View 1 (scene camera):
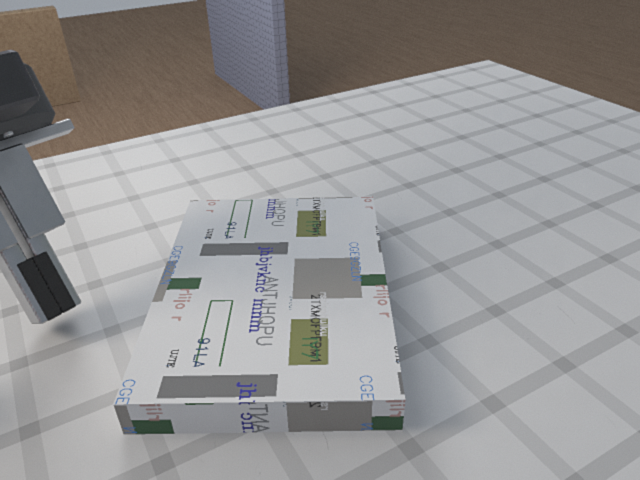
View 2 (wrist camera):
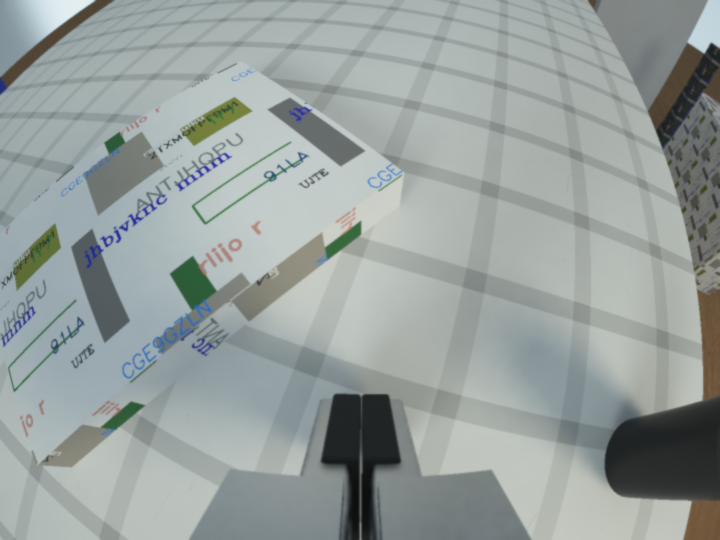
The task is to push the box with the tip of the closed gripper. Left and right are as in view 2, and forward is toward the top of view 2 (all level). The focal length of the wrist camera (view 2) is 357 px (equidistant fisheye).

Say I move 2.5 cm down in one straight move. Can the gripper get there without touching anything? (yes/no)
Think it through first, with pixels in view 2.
Path of the gripper's tip: (361, 431) to (361, 433)
Height above the table: 1.1 cm to -1.4 cm
After 0.4 cm, a finger hits the table at (339, 463).
Answer: no
